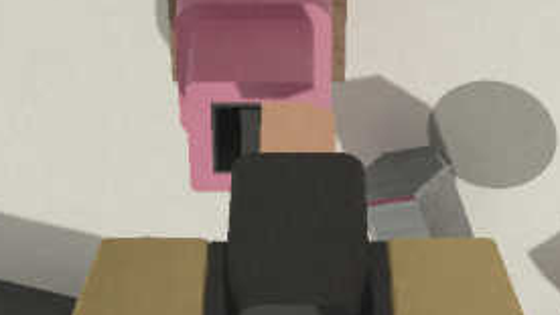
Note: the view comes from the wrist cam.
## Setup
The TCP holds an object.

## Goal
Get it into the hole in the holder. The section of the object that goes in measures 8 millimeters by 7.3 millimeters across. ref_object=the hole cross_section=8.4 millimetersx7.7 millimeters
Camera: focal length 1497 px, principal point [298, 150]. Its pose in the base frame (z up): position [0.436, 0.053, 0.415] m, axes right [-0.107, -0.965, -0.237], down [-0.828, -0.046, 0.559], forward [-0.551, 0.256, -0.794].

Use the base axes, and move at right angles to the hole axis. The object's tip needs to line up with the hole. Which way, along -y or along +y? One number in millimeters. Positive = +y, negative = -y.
5.3
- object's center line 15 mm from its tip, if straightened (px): [298, 224]
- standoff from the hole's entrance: 5.5 mm
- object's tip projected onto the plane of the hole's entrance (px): [298, 104]
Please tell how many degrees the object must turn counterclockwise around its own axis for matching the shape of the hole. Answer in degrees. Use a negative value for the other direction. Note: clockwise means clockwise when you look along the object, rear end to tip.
0
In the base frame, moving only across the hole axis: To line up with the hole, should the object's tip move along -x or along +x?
-x
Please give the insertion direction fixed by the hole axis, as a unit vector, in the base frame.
[0.03, 0.24, -0.97]
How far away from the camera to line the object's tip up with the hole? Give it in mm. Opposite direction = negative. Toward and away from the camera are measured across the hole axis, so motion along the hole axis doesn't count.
4.5
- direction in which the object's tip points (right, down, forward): [0.00, -0.58, 0.82]
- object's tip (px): [298, 134]
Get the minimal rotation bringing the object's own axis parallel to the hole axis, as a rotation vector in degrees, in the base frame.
[0, 0, 0]
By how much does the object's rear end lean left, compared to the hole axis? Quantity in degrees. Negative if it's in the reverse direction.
0
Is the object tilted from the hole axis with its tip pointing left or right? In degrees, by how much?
0°
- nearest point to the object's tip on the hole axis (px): [249, 169]
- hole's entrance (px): [251, 138]
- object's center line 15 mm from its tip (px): [298, 224]
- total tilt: 0°
